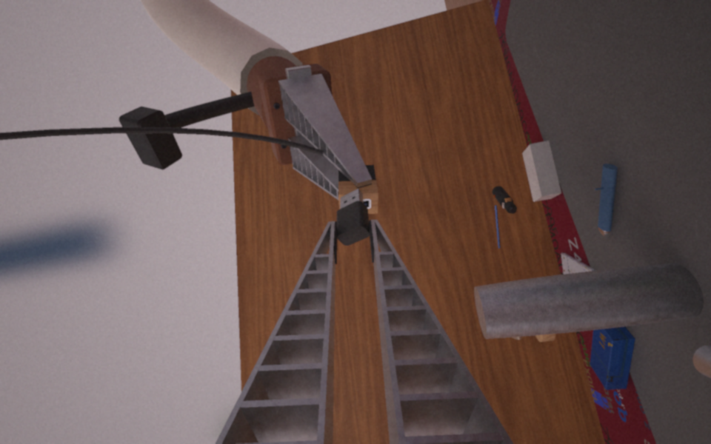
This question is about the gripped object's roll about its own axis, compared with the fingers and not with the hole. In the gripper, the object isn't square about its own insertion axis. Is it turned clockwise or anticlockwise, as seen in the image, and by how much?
anticlockwise, 30°
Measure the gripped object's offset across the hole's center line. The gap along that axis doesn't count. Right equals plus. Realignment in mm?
3.7 mm
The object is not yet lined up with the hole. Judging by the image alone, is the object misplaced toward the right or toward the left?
Toward the left
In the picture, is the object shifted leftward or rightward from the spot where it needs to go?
It's shifted leftward.
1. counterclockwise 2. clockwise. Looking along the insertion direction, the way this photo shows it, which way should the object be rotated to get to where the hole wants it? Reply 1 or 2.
2
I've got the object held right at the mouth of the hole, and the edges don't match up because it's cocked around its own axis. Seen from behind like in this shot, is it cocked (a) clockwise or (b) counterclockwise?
b
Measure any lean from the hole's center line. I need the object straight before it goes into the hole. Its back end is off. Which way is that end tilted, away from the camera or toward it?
Away from the camera.
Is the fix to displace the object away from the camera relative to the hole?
Yes
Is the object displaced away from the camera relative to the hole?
No
